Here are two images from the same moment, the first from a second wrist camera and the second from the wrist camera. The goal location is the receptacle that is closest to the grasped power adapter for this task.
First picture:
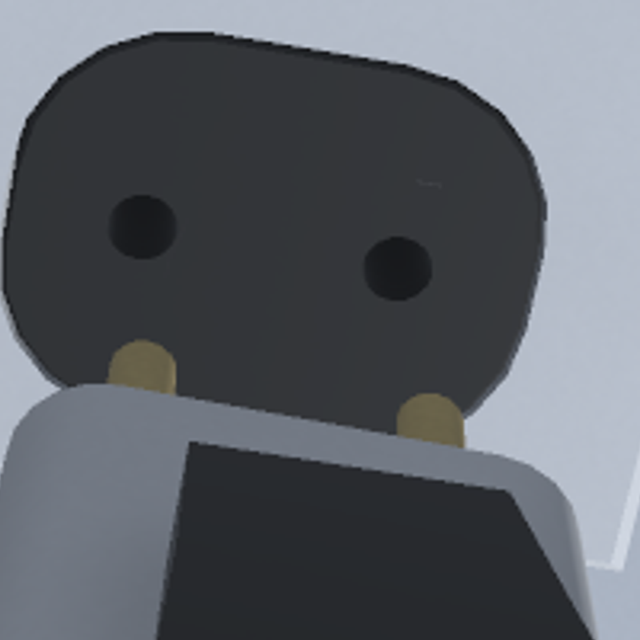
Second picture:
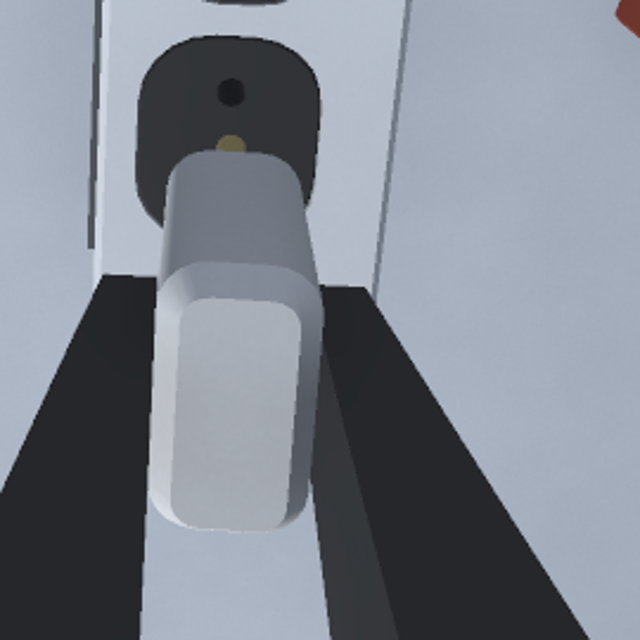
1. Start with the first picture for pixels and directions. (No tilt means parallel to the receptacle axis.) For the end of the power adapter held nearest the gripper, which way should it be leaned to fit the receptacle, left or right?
right
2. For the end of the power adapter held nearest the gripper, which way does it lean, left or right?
left
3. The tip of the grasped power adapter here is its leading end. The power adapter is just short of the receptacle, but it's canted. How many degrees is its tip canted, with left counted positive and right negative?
-3°
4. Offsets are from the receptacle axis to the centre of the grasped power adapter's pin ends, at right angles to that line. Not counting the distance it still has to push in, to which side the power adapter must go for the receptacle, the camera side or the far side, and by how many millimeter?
To the camera side, 0.9 mm.
